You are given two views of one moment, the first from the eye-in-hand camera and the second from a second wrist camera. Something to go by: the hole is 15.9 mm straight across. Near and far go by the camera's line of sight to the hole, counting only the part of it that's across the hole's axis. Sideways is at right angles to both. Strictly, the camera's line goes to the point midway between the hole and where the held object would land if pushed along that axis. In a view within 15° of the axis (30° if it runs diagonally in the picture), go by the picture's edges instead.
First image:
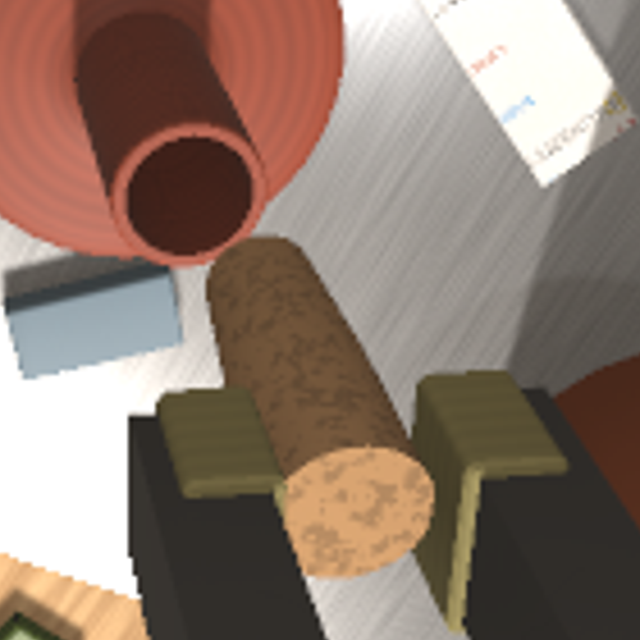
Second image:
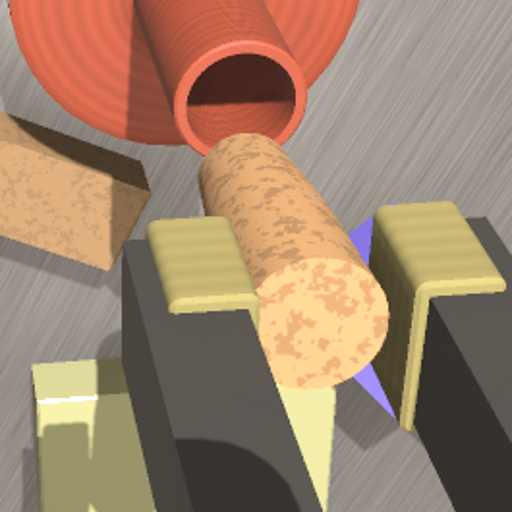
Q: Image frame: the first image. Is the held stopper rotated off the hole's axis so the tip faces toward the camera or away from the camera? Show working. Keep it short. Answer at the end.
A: Tip at [258, 281]
30 mm back along its center line: [322, 442]
If it were straight, that would be at [318, 418]
The difference has a component of 24.8 px away from the camera
At about 8.45 px/mm, that's 24.8 / 8.45 = 2.9 mm
Its rear end leans asin(2.9 / 30) = 6° that way, so its tip points toward the camera
Answer: Toward
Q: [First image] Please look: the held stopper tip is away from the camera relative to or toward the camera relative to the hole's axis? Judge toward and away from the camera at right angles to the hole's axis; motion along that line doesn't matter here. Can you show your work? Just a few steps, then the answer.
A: The first image: tip at [258, 281], hole at [189, 197]
The second image: tip at [244, 176], hole at [241, 104]
Let g be the gap along the axis, d the offset away from the first image's camera, and s the offset to the right in the first image
s ≈ 3.5 mm
In the first image it looks 11.7 mm out along the axis: 0.43 g + 0.9 d - 0.02 s = 11.7
In the second image it looks 8.7 mm out along the axis: 0.48 g - 0.88 d - 0.03 s = 8.7
Solving: g = 22.6 mm, d = 2.3 mm
Answer: Away
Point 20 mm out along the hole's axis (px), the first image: [218, 268]
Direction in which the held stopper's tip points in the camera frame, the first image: [-0.08, -0.60, 0.79]
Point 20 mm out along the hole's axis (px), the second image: [270, 169]
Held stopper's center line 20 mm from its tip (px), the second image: [274, 241]
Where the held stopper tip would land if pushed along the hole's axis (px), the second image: [212, 101]
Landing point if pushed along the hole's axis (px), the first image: [222, 200]
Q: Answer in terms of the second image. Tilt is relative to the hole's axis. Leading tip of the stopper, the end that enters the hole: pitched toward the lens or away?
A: Away
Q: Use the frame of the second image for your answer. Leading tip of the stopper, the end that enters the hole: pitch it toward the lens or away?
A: Toward the lens
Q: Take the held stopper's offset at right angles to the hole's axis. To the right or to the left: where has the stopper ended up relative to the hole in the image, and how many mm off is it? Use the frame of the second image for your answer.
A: To the left, 3.5 mm
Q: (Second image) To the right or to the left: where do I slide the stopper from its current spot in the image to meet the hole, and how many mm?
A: To the right, 3.5 mm
